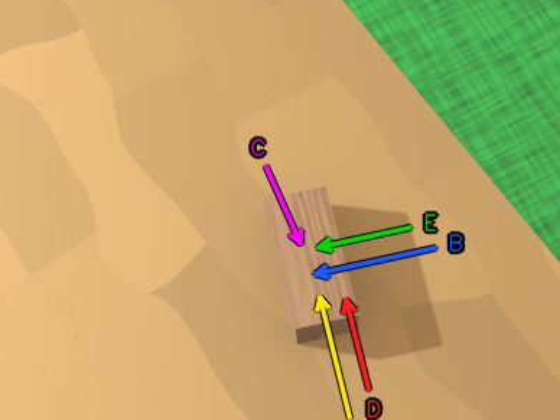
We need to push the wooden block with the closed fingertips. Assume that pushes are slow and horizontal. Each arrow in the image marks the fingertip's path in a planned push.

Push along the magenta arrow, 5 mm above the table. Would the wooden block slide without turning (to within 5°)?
Yes.
